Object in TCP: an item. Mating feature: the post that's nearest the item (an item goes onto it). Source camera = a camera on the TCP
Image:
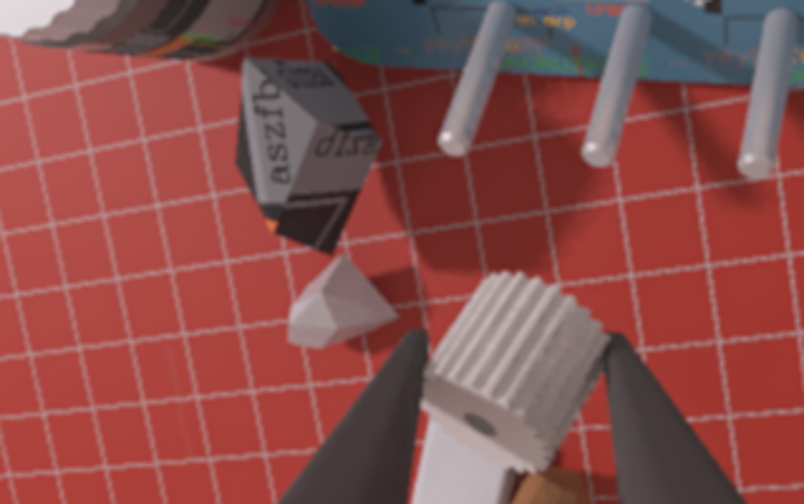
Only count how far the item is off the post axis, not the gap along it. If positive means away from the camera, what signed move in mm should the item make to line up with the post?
-7 mm
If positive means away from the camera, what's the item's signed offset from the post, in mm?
+7 mm
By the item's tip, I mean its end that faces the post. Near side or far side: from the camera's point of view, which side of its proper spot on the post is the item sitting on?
Far side
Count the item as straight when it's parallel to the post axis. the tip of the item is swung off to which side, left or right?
right
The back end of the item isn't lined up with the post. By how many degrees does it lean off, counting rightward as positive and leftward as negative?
-15°
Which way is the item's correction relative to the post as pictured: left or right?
Right
